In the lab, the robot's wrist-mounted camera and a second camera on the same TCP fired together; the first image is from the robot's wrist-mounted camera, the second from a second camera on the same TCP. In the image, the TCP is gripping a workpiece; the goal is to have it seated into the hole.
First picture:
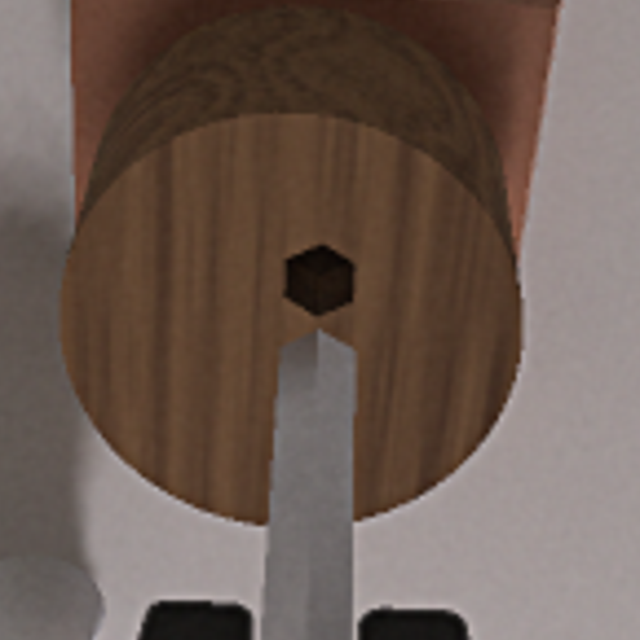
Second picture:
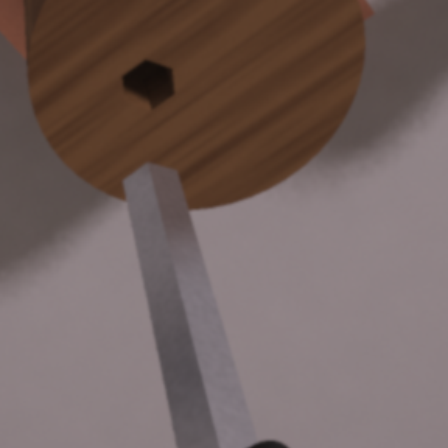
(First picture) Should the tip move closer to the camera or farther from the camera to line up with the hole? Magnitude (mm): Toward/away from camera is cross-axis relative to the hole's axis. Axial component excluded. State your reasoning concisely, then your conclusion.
The first picture: tip at (317, 364), hole at (319, 280)
The second picture: tip at (151, 186), hole at (148, 85)
Let g be the gap along the axis, d the offset away from the first picture's camera, and s the offset to the right in the first picture
s ≈ 0.0 mm
In the first picture it looks 7.2 mm out along the axis: 0.46 g + 0.89 d = 7.2
In the second picture it looks 11.7 mm out along the axis: 0.48 g - 0.35 d - 0.8 s = 11.7
Solving: g = 22.0 mm, d = -3.3 mm
So: 3.3 mm farther
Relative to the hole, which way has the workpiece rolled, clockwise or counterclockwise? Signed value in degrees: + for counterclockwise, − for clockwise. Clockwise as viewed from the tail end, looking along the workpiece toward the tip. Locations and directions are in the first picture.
2
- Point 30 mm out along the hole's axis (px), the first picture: (313, 445)
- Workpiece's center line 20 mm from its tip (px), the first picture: (312, 492)
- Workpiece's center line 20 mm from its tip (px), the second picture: (178, 295)
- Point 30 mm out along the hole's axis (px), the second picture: (185, 209)
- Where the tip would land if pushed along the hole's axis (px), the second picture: (129, 99)
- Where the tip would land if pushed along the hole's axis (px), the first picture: (321, 249)
